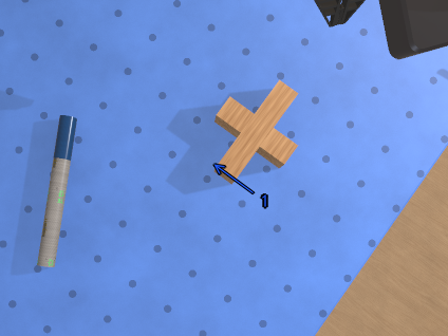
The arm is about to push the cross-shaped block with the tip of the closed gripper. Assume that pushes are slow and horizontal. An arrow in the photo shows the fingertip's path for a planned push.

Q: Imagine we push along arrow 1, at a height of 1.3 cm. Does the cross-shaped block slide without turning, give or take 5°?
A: No.
